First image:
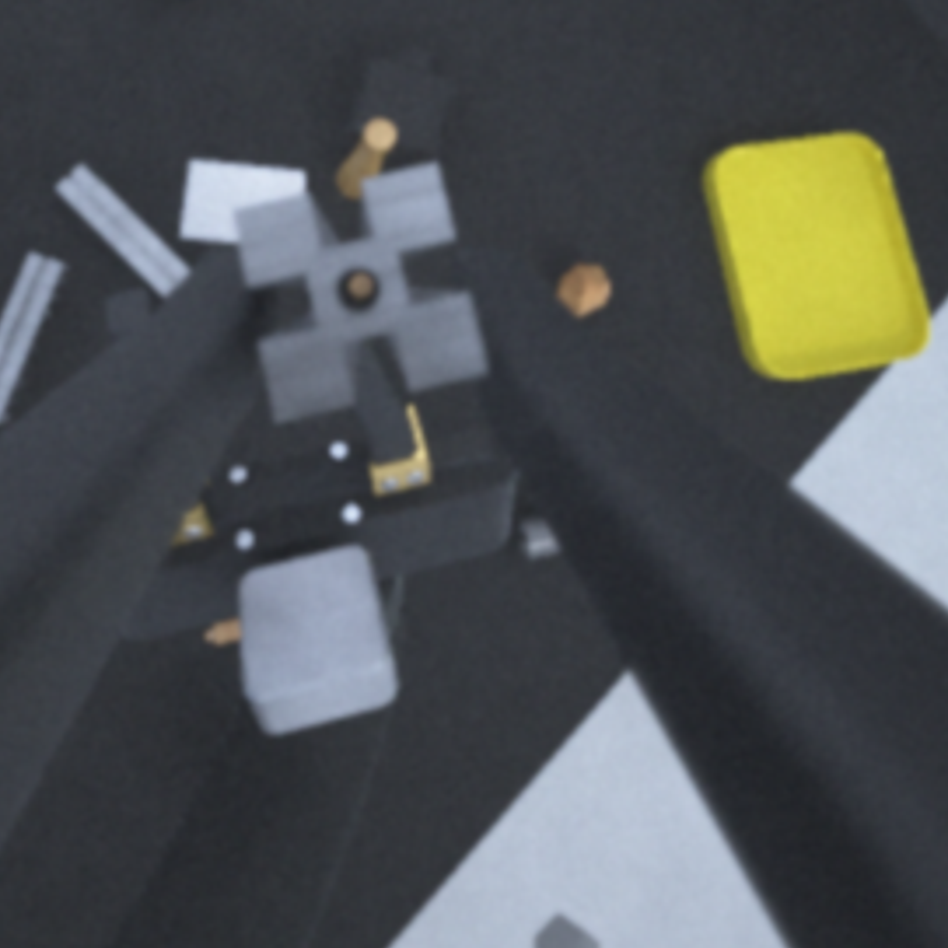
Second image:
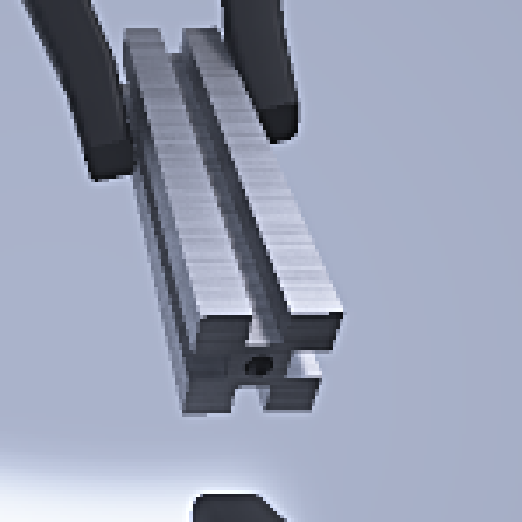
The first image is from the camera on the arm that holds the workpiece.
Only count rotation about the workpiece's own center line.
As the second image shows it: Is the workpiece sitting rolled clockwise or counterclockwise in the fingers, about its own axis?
Clockwise
